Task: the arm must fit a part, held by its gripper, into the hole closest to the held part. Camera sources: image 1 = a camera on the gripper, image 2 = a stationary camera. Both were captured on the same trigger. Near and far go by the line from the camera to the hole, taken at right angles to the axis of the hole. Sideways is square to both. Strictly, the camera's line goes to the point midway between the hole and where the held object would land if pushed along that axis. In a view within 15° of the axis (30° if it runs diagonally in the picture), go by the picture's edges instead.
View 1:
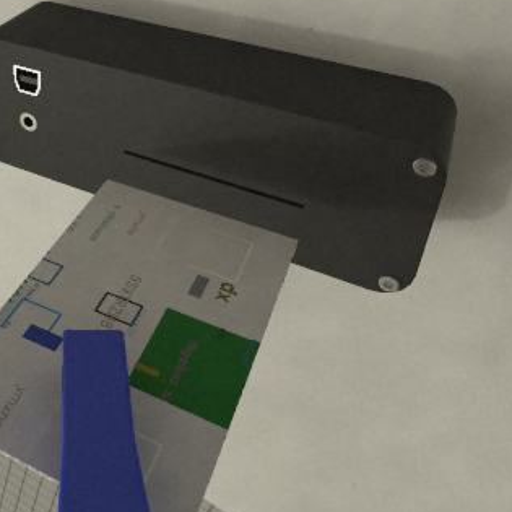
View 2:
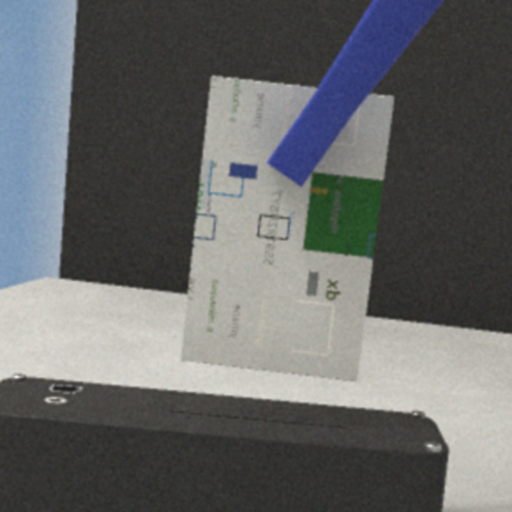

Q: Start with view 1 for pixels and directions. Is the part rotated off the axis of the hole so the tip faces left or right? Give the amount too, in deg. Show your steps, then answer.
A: Tip at (197, 208)
50 mm back along its center line: (122, 334)
If it were straight, that would be at (116, 331)
The difference has a component of 6.2 px right
At about 4.74 px/mm, that's 6.2 / 4.74 = 1.3 mm
Its tail end leans asin(1.3 / 50) = 1° that way, so its tip points left
Final answer: 1° left

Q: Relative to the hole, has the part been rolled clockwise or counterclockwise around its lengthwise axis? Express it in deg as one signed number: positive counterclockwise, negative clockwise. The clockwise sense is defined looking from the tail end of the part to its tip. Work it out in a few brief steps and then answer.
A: Across its tip, its midline runs from (112, 181) to (293, 239)
Matched to the hole, that would run from (112, 182) to (293, 239)
So it's rolled about 0°
Final answer: 0
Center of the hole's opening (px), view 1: (208, 177)
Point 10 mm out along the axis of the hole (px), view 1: (196, 195)
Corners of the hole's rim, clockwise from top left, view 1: (126, 150), (300, 203), (299, 207), (126, 154)
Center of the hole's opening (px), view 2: (256, 419)
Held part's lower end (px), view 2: (268, 370)
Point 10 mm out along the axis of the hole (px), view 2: (259, 387)
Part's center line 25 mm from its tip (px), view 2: (278, 290)
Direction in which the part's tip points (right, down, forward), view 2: [-0.11, 0.98, 0.14]
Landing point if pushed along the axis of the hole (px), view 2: (264, 420)
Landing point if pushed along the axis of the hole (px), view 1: (216, 180)
